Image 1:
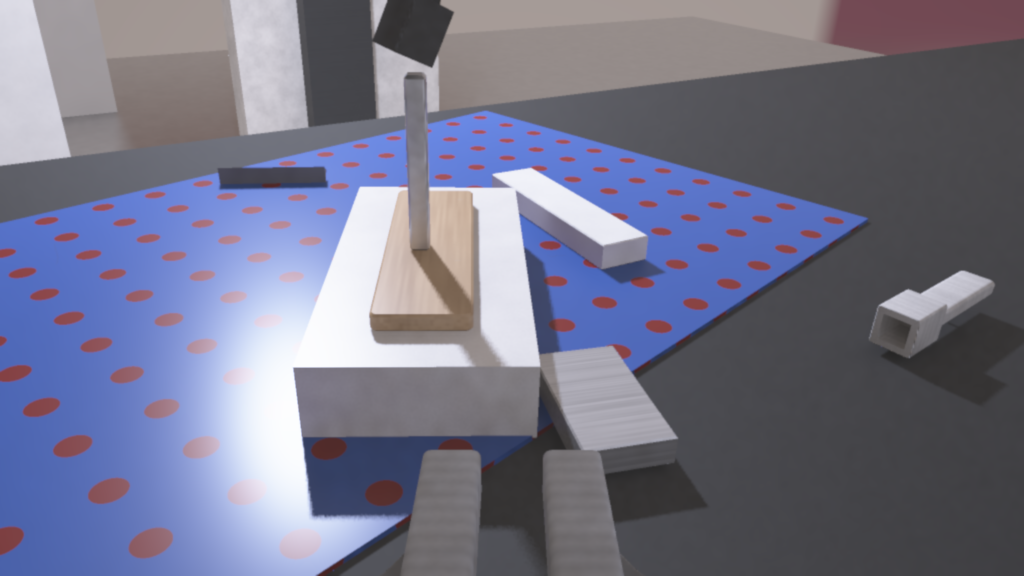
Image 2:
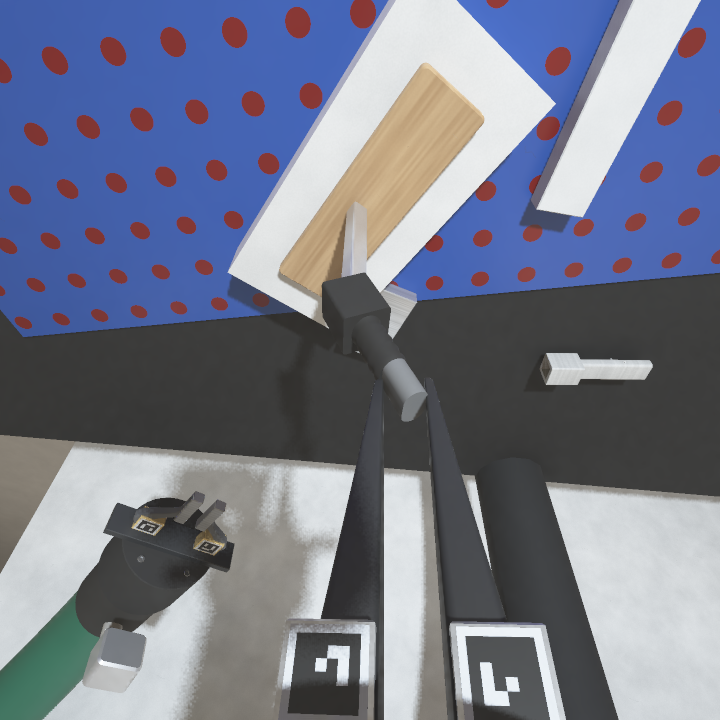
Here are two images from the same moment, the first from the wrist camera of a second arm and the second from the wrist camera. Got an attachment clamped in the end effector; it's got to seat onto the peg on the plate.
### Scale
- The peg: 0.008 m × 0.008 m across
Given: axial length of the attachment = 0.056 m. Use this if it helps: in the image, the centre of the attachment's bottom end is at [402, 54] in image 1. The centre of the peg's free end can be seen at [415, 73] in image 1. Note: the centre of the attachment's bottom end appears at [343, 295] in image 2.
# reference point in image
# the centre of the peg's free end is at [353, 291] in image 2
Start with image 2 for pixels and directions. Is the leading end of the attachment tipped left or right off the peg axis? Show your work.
Leading end at [343, 295]
50 mm back along its center line: [405, 392]
If it were straight, that would be at [336, 394]
The difference has a component of 69.6 px right
At about 3.31 px/mm, that's 69.6 / 3.31 = 21.0 mm
Its back end leans asin(21.0 / 50) = 25° that way, so its leading end points left
Answer: left
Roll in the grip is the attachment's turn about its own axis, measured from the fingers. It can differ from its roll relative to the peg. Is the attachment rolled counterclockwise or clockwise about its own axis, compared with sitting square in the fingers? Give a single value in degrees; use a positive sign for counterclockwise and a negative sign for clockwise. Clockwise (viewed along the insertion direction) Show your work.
Across its leading end, its midline runs from [321, 300] to [364, 290]
Square in the fingers, that would run from [322, 303] to [364, 287]
So it's rolled about 9° clockwise
Answer: -9
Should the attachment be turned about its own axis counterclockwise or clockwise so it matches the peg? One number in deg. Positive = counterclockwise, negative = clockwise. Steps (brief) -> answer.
Across its leading end, its midline runs from [321, 300] to [364, 290]
Matched to the peg, that would run from [325, 289] to [360, 300]
So it's rolled about 34° counterclockwise
Answer: -34
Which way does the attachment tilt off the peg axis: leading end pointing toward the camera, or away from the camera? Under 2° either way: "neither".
toward
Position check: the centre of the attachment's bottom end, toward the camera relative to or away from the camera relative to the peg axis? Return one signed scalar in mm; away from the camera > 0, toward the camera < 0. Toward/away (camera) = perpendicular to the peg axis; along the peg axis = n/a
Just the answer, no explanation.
-2.5
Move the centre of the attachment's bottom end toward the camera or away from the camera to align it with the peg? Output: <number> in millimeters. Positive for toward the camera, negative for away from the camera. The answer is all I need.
-2.5
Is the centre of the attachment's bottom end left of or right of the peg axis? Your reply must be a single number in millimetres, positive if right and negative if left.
-3.6
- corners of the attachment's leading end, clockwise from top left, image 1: [370, 40], [409, 57], [433, 68], [394, 52]
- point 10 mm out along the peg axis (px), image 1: [414, 45]
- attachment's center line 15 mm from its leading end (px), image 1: [417, 14]
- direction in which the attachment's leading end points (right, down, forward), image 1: [-0.40, 0.89, 0.24]
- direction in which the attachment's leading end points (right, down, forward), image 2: [-0.40, -0.69, 0.60]
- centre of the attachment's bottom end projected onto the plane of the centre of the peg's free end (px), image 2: [344, 285]
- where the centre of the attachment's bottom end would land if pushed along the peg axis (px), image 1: [402, 73]
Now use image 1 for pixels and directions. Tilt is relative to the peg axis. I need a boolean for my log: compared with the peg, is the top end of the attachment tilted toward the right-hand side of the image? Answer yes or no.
yes
